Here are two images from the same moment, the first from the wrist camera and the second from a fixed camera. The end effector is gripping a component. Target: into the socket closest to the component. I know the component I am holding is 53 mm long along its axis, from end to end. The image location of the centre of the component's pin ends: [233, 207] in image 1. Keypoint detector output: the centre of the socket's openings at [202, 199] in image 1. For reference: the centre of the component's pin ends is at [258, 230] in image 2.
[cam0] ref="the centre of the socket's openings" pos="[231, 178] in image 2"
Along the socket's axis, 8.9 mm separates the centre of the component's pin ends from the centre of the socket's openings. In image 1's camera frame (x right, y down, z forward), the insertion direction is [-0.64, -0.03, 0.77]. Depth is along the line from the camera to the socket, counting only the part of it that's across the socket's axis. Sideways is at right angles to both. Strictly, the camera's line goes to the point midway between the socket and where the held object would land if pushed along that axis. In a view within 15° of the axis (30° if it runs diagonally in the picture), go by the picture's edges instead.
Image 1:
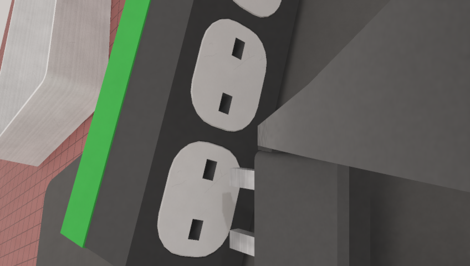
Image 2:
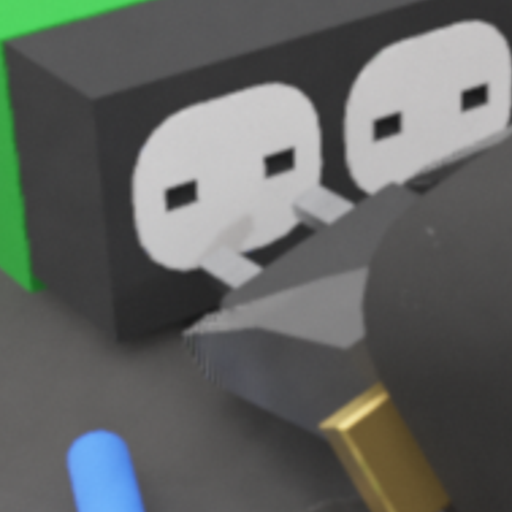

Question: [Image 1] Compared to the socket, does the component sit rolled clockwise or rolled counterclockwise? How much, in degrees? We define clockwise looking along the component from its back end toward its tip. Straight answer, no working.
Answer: counterclockwise, 15°
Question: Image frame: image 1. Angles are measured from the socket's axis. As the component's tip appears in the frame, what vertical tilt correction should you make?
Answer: Tip tilted up
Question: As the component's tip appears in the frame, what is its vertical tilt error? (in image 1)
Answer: Tip tilted down
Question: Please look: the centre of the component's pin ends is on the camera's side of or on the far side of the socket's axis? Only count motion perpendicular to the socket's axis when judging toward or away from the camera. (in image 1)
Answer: far side
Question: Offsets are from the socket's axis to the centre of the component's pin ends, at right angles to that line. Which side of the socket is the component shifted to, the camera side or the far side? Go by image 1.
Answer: The far side, 7 mm.
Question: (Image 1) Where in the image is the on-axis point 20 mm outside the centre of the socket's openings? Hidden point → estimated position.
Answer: [238, 209]
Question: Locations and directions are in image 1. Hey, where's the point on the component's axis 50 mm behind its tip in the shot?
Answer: [351, 233]
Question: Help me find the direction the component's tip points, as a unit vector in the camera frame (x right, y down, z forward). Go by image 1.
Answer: [-0.63, 0.00, 0.77]
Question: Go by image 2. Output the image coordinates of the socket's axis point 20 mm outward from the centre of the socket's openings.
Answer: [290, 217]
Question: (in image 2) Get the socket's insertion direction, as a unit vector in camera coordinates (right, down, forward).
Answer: [-0.56, -0.42, 0.72]
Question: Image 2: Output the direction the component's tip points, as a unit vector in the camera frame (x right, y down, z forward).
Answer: [-0.58, -0.39, 0.71]
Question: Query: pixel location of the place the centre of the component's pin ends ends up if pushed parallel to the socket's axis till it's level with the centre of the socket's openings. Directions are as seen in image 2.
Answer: [232, 213]
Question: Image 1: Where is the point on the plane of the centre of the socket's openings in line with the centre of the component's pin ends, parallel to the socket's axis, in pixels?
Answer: [218, 202]
